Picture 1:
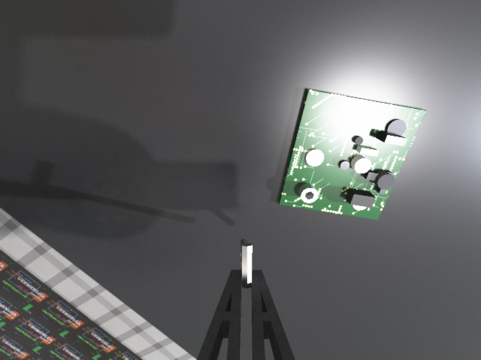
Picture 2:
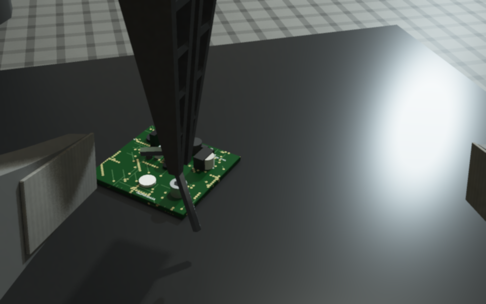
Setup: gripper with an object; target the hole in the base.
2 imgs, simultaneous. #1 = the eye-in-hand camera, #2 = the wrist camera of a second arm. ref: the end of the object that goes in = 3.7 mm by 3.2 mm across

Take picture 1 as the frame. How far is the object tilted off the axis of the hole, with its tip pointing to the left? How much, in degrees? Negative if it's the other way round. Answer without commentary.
+5.6
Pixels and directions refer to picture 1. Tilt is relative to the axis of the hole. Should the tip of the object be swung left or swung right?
It should be swung right.
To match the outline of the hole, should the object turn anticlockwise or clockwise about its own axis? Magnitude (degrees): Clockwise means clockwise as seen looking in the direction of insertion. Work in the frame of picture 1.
Unclear from this view: somewhere between 27.0° clockwise and 2.0° anticlockwise. A closer look or another angle would help.
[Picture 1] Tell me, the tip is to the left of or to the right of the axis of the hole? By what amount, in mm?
33.8 mm left
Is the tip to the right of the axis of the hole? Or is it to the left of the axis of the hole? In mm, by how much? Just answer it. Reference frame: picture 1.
33.8 mm left
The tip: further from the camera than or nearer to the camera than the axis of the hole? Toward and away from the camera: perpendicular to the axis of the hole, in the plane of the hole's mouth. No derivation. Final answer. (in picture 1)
further
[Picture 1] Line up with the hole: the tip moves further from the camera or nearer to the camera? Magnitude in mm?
15.2 mm nearer
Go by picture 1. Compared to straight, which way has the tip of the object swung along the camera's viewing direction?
Away from the camera
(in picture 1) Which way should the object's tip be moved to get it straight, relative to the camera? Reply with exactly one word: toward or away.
toward
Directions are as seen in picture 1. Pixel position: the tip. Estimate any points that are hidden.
(244, 241)
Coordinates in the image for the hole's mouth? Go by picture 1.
(309, 195)
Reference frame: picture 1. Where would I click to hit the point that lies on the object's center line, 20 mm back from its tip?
(245, 260)
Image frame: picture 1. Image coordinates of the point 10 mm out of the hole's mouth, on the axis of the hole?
(314, 206)
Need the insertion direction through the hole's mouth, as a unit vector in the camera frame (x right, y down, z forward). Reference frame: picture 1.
[0.02, -0.40, 0.92]
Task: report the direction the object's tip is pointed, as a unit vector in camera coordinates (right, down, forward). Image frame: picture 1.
[-0.01, -0.12, 0.99]
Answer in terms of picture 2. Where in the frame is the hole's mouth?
(178, 183)
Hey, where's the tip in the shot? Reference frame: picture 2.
(197, 229)
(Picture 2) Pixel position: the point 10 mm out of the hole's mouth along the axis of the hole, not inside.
(177, 165)
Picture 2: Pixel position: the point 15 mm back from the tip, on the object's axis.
(186, 198)
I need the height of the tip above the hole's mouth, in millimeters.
5.4
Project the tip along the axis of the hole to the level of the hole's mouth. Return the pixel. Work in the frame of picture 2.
(197, 239)
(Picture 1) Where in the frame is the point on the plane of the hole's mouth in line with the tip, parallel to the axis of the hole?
(244, 235)
